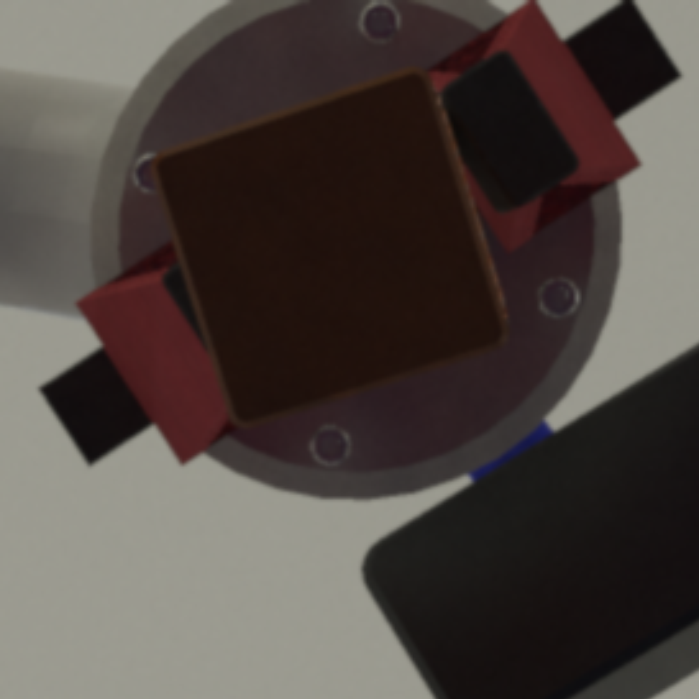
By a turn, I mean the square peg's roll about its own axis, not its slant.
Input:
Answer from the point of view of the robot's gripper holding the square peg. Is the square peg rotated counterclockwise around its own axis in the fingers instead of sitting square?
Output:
Yes

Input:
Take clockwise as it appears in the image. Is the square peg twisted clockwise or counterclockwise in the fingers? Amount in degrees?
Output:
Clockwise, 15°

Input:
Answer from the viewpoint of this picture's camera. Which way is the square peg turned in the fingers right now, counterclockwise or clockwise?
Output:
Clockwise
